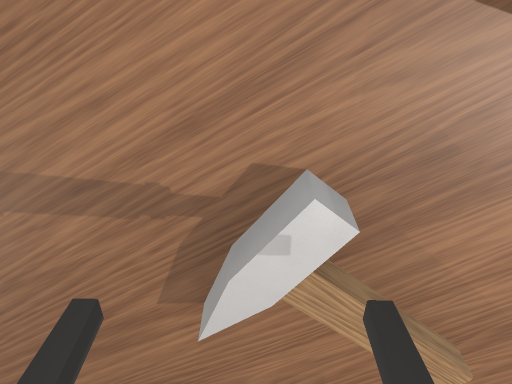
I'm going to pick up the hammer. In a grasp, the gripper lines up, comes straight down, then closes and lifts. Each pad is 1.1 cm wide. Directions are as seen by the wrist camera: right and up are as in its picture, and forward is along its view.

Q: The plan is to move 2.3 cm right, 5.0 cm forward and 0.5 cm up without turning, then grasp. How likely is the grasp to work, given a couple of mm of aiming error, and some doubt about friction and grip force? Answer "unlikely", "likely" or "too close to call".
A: too close to call
